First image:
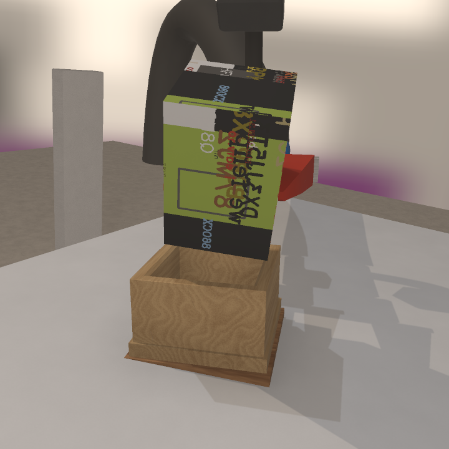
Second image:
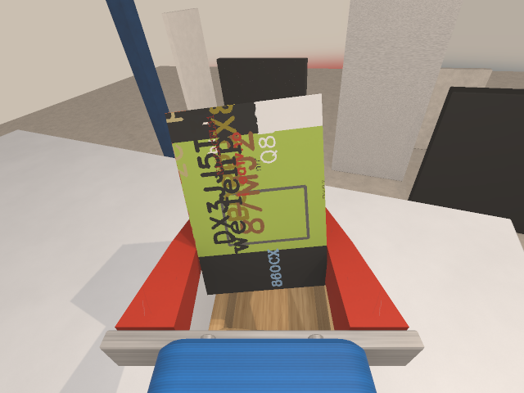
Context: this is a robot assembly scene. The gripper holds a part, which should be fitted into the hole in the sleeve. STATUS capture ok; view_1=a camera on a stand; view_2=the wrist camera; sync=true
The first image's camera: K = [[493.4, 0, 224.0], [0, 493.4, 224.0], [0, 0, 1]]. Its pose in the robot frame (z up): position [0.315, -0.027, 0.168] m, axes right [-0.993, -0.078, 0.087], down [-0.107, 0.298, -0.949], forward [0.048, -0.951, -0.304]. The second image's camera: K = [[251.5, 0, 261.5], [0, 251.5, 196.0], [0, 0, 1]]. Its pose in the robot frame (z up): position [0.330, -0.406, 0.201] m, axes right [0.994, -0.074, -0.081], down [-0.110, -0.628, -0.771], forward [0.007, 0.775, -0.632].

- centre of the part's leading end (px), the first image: (224, 221)
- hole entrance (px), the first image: (212, 260)
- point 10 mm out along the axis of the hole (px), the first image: (212, 245)
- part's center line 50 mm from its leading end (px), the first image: (230, 148)
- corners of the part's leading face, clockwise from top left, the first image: (187, 188), (276, 201), (267, 261), (163, 244)
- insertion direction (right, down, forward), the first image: [-0.01, 0.96, 0.29]
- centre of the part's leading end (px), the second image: (266, 256)
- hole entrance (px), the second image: (277, 280)
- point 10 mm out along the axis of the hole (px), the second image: (278, 271)
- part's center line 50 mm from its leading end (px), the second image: (256, 175)
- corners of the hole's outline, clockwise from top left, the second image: (237, 242), (319, 245), (332, 332), (223, 326)
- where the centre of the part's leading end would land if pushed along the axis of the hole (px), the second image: (266, 280)
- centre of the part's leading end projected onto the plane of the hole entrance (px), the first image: (223, 261)

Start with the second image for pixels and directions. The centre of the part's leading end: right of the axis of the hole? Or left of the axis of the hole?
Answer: left

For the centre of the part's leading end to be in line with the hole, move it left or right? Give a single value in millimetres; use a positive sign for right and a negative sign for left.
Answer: 7

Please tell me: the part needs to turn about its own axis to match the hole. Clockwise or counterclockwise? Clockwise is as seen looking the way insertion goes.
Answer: clockwise

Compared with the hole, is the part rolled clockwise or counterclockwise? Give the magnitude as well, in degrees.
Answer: counterclockwise, 3°

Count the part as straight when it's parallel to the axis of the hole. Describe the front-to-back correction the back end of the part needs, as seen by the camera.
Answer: Leaning toward the camera

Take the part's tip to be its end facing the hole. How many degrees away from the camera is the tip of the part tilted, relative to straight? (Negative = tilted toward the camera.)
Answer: -19°

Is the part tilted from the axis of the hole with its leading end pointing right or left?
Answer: right

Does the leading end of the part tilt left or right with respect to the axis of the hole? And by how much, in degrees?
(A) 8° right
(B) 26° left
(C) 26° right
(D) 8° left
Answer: A
